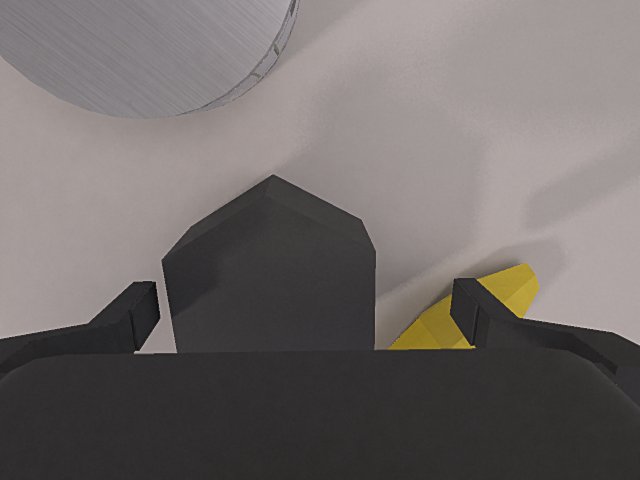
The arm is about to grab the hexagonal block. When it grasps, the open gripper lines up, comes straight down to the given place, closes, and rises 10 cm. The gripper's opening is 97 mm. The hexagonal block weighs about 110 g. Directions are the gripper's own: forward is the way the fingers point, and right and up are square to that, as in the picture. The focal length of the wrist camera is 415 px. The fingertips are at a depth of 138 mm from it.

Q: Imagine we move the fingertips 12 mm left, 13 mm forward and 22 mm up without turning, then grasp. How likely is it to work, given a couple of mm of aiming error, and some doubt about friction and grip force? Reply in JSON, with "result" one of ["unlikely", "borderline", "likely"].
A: {"result": "borderline"}

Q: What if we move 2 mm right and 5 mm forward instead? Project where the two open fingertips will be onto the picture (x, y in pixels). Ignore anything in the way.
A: (168, 292) and (451, 289)

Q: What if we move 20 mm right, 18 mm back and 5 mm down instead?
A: (210, 344) and (537, 339)

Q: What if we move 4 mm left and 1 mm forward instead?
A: (146, 298) and (438, 295)
